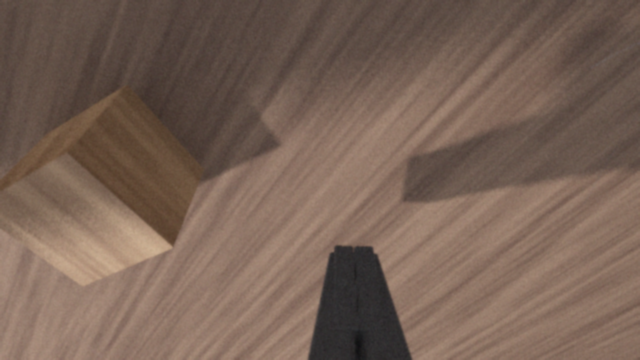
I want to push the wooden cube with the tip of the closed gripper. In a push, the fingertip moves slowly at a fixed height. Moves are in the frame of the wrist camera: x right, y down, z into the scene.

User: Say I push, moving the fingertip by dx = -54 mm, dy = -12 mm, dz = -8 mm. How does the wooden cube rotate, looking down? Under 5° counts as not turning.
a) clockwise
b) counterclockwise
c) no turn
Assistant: c

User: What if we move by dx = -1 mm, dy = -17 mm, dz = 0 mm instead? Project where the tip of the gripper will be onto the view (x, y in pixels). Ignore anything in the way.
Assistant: [347, 206]

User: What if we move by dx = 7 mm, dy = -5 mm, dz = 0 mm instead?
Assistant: [376, 250]
